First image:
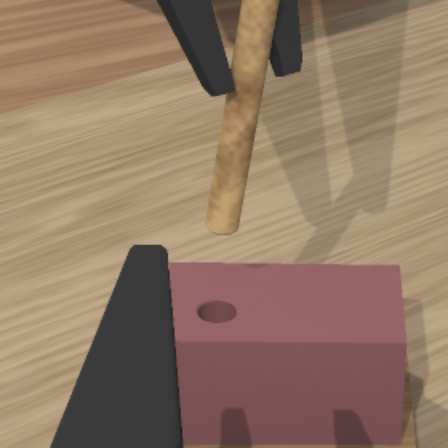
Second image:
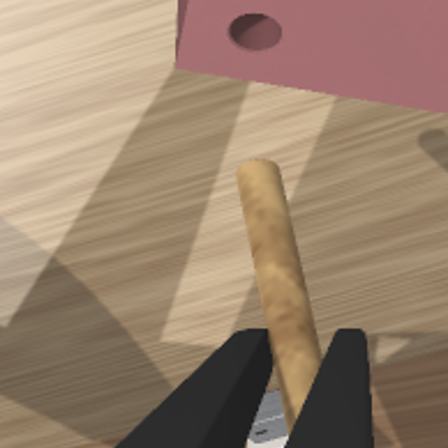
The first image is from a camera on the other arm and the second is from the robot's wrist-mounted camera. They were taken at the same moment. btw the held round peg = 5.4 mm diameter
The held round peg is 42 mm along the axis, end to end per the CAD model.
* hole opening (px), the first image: (217, 310)
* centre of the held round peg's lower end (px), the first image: (221, 228)
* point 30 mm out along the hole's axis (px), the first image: (215, 157)
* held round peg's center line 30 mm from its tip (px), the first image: (250, 61)
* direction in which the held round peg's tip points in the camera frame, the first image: [-0.21, 0.85, 0.48]
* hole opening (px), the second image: (256, 33)
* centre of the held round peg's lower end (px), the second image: (257, 170)
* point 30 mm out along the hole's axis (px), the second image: (255, 213)
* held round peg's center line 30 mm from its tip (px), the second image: (299, 368)
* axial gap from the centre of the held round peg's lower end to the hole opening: 19.4 mm
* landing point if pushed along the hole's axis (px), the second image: (257, 58)
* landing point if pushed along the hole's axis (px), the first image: (222, 326)
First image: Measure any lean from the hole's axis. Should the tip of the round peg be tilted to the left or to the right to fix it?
The tip should be tilted to the right.
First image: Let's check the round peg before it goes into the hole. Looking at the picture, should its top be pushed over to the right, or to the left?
Left
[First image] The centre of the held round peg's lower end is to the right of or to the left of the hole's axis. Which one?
right
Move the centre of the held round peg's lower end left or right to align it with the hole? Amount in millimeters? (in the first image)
left, 0.8 mm
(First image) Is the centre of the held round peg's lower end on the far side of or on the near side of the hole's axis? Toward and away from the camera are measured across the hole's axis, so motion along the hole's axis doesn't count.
near side
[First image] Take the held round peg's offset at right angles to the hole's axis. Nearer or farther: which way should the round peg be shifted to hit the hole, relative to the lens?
Farther
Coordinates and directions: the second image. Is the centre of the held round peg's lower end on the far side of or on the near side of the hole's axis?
far side
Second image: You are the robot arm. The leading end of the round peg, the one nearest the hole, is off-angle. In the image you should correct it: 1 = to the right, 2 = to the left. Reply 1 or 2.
1
